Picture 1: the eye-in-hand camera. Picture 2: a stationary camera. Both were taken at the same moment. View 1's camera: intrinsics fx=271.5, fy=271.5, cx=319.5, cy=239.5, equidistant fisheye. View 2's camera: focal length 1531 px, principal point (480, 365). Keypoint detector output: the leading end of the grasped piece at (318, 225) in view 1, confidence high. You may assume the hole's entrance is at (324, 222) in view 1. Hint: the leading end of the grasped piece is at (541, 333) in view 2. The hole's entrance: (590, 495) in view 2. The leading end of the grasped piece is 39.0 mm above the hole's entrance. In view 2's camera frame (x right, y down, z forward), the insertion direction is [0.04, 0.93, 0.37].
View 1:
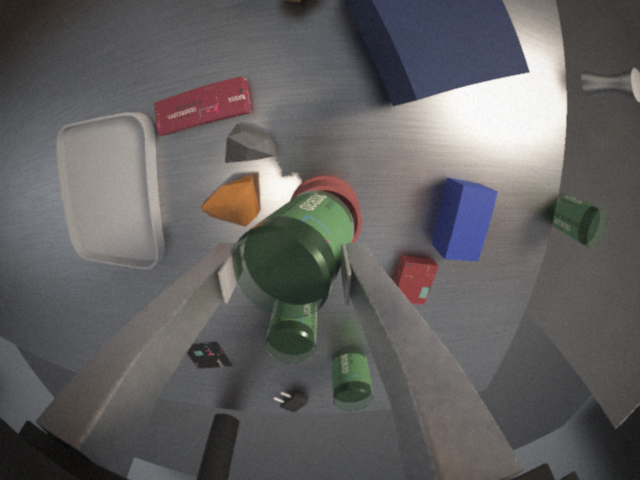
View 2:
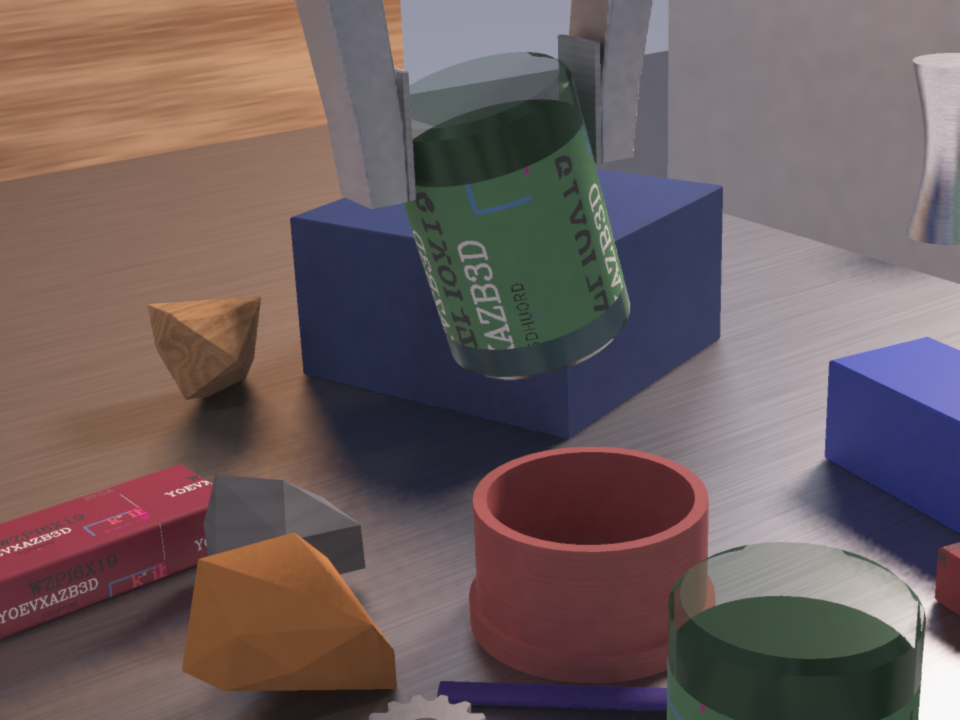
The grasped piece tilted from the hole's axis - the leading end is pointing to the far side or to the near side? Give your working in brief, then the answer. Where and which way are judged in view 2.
If it were straight, the grasped piece would be seen about 70° from end-on
It's seen about 62° from end-on
Its back end leans 70 - 62 = 8° to the near side, so its leading end points to the far side
Final answer: Far side

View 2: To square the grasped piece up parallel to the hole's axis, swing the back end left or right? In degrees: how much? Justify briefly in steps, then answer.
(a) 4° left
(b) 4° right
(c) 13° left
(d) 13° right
Leading end at (541, 333)
50 mm back along its center line: (486, 141)
If it were straight, that would be at (536, 124)
The difference has a component of 49.1 px left
At about 4.49 px/mm, that's 49.1 / 4.49 = 10.9 mm
Its back end leans asin(10.9 / 50) = 13° that way, so its leading end points right
Final answer: d

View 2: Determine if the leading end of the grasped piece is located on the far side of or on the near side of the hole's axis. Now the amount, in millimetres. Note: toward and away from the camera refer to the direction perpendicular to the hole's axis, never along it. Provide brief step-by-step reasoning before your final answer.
View 2: leading end at (541, 333), hole at (590, 495)
View 1: leading end at (318, 225), hole at (324, 222)
Let g be the gap along the axis, d the offset away from view 2's camera, and s the offset to the right in view 2
s ≈ -10.7 mm
In view 2 it looks 38.4 mm out along the axis: 0.9 g + 0.44 d + 0.01 s = 38.4
In view 1 it looks 1.2 mm out along the axis: 0.34 g - 0.75 d + 0.57 s = 1.2
Solving: g = 38.9 mm, d = 7.9 mm
Final answer: Far side, 7.9 mm

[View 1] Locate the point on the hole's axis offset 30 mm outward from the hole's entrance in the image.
(325, 238)

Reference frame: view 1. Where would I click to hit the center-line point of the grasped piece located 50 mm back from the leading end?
(287, 264)

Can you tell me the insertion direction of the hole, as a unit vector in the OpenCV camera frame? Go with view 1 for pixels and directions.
[0.00, -0.40, 0.92]

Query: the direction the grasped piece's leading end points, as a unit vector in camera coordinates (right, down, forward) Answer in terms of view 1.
[0.26, -0.38, 0.88]

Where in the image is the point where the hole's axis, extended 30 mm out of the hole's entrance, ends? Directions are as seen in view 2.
(588, 380)

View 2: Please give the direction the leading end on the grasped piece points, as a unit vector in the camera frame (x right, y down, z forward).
[0.26, 0.84, 0.48]

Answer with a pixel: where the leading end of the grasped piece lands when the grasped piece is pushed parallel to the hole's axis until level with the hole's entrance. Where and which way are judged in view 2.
(545, 481)

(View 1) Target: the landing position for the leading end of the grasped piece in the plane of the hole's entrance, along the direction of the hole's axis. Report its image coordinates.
(318, 206)
